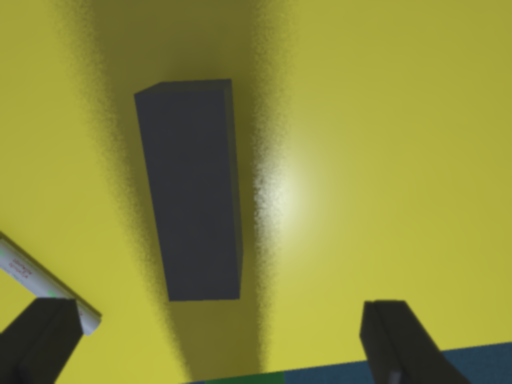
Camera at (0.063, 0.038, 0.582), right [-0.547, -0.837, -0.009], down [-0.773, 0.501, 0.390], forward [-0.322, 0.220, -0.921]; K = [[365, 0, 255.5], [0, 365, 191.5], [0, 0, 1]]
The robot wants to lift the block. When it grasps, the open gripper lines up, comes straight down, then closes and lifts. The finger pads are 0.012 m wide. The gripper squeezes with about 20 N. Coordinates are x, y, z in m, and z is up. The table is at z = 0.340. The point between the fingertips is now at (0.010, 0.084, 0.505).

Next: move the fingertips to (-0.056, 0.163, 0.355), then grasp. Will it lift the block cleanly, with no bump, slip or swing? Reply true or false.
false
